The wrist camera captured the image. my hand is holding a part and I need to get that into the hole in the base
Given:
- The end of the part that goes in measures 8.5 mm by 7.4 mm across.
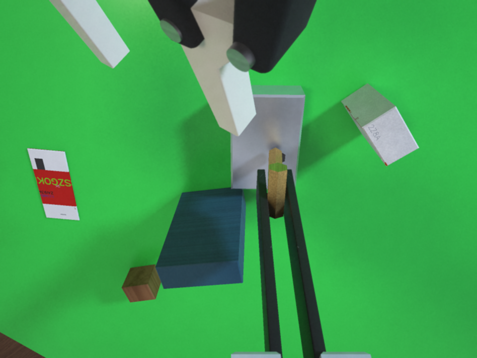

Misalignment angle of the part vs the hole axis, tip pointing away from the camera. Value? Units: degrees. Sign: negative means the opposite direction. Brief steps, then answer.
If it were straight, the part would be seen about 26° from end-on
It's seen about 25° from end-on
Its back end leans 26 - 25 = 1° toward the camera, so its tip points away from the camera
=> 1
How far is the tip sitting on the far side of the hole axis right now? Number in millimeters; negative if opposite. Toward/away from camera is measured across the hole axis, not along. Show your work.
Tip at (275, 153), hole at (278, 157)
Gap along the axis ≈ 4.3 mm
Pushed straight in, it lands at (274, 150)
Its miss has a component of 7.7 px toward the camera
Scale that way ≈ 1.5 px/mm
Offset = 7.7 / 1.5 = 5.1 mm
=> -5.1
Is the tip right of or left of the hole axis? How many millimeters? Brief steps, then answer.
Tip at (275, 153), hole at (278, 157)
Gap along the axis ≈ 4.3 mm
Pushed straight in, it lands at (274, 150)
Its miss has a component of 3.0 px left
Scale that way ≈ 1.68 px/mm
Offset = 3.0 / 1.68 = 1.8 mm
=> left, 1.8 mm
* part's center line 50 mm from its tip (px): (275, 200)
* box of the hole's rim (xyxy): [272, 151, 285, 163]
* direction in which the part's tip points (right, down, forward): [0.10, -0.49, 0.87]
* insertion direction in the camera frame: [0.04, -0.50, 0.86]
